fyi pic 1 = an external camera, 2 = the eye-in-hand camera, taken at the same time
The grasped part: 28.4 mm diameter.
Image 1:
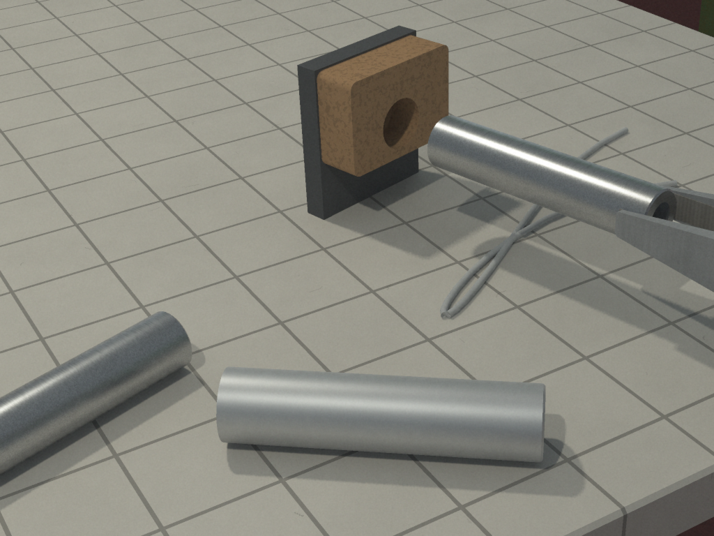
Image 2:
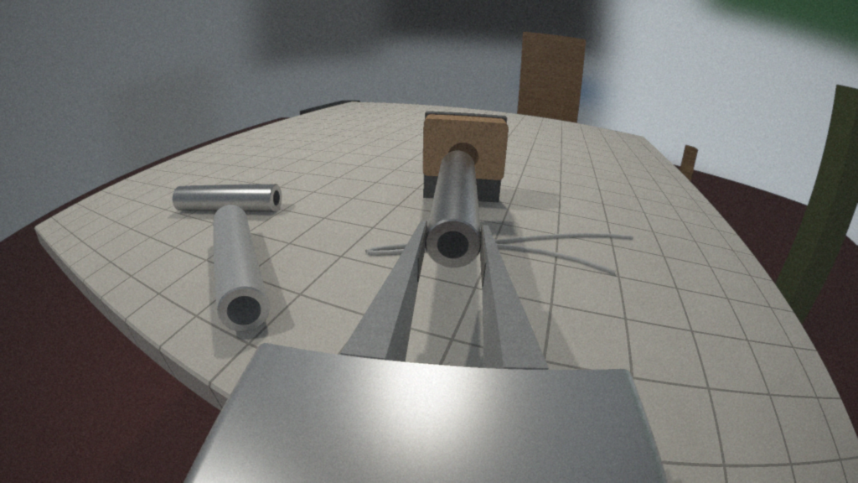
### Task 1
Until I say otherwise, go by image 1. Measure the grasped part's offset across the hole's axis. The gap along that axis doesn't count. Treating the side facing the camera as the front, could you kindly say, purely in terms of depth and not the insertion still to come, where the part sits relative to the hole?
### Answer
In front of it
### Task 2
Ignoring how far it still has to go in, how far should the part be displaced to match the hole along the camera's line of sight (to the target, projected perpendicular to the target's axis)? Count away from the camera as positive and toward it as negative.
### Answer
+4.8 mm
